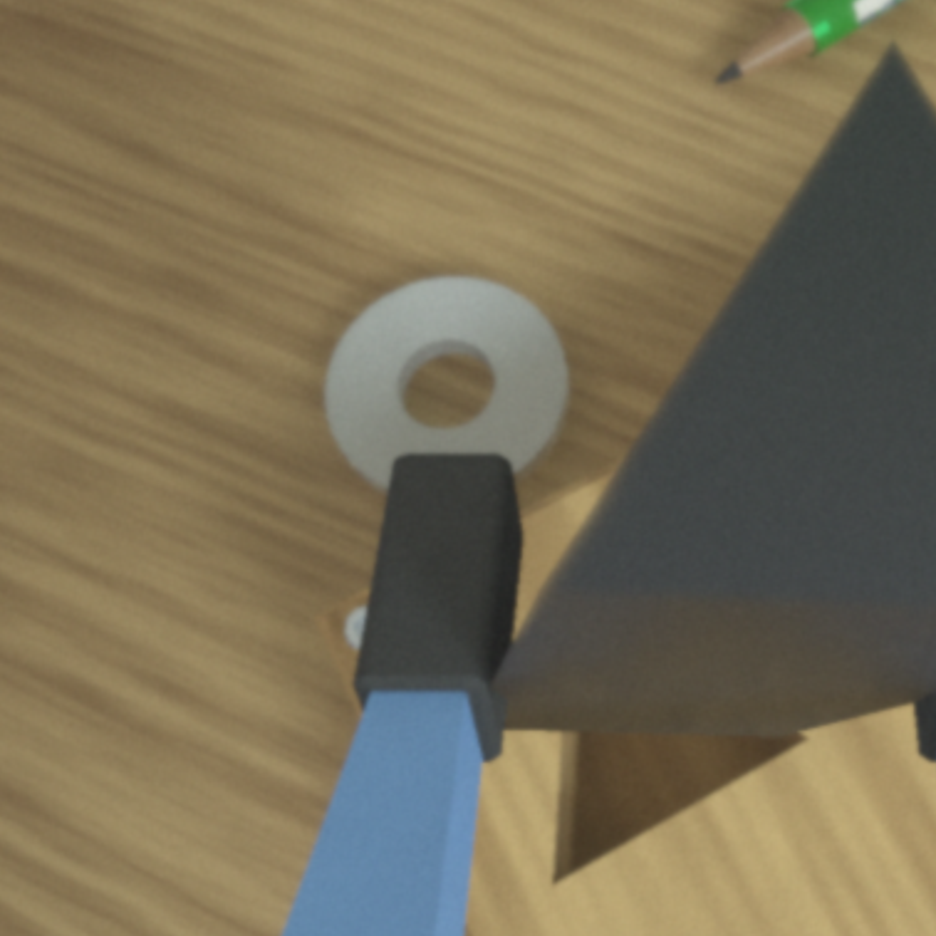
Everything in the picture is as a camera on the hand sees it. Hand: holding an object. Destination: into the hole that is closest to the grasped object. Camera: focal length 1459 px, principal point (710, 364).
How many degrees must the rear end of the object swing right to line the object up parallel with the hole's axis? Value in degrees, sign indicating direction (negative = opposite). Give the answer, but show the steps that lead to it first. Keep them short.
Tip at (630, 640)
50 mm back along its center line: (744, 540)
If it were straight, that would be at (589, 445)
The difference has a component of 155.3 px right
At about 16.48 px/mm, that's 155.3 / 16.48 = 9.4 mm
Its rear end leans asin(9.4 / 50) = 11° that way, so its tip points left
So: -11
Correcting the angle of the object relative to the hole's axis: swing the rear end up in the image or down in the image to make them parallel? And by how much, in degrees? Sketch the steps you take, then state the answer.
Tip at (630, 640)
50 mm back along its center line: (744, 540)
If it were straight, that would be at (589, 445)
The difference has a component of 88.5 px down in the image
At about 15.62 px/mm, that's 88.5 / 15.62 = 5.7 mm
Its rear end leans asin(5.7 / 50) = 7° that way, so its tip points up in the image
So: up, 7°
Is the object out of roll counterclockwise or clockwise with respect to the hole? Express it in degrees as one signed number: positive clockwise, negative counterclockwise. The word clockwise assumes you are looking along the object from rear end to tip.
29
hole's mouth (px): (643, 735)
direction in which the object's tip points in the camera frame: [-0.19, 0.30, 0.94]
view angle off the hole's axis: 10°
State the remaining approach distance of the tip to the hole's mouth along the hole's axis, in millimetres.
Unclear from nearly end-on: roughly 29 to 48 mm. A side view would help.
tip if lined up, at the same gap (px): (624, 650)
